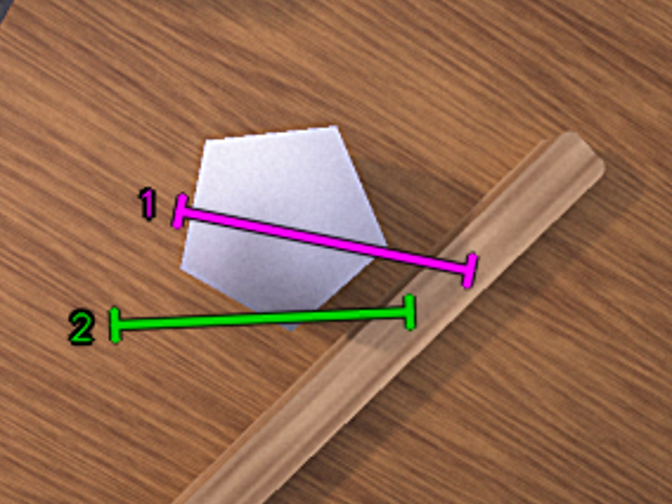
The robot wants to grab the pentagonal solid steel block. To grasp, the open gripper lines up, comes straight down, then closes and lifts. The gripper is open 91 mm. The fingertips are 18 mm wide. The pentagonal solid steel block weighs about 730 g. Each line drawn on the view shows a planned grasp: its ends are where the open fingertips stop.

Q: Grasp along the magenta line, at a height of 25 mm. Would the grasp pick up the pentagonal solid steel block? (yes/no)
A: yes
